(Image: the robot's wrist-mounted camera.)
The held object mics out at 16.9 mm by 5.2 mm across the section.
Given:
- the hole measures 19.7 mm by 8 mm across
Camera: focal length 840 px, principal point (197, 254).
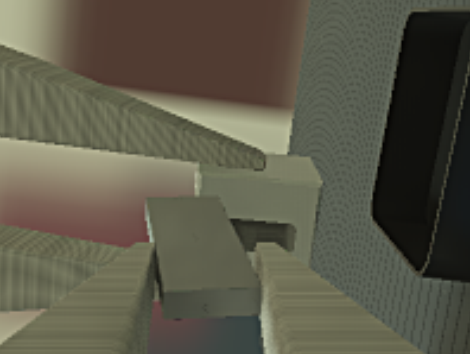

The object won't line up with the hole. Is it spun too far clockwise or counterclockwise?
It's spun 6° too far counterclockwise.

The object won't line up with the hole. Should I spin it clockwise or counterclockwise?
Spin it 6° clockwise.

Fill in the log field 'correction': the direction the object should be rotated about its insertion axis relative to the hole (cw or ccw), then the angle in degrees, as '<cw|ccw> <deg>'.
cw 6

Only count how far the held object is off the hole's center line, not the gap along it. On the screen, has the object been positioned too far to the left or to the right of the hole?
It has been positioned too far to the left.

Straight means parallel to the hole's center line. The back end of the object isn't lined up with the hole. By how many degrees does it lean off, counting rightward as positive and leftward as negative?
+7°

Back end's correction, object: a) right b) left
b

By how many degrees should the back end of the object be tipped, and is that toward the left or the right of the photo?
7°, toward the left.

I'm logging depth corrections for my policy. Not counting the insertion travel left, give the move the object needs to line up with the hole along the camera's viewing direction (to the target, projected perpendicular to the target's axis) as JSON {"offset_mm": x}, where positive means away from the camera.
{"offset_mm": 10.3}

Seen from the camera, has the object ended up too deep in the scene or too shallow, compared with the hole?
Too shallow

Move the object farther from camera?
Yes
